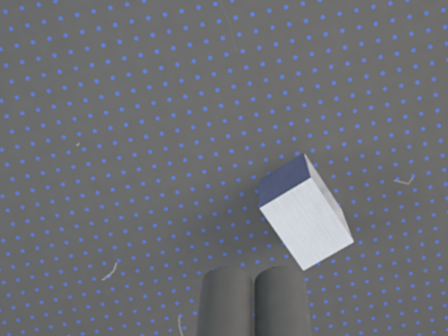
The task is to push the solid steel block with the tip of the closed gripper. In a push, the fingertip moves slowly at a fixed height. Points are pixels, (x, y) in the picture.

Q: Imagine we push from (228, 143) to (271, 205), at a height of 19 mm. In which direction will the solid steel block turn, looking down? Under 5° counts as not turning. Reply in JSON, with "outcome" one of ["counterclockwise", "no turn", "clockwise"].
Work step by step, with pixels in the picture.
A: In the picture, it goes mostly down.
The center of mass is at (303, 209).
The push's line passes left of the center of mass.
Pushing down, left of the center of mass, turns it counterclockwise.
Answer: {"outcome": "counterclockwise"}
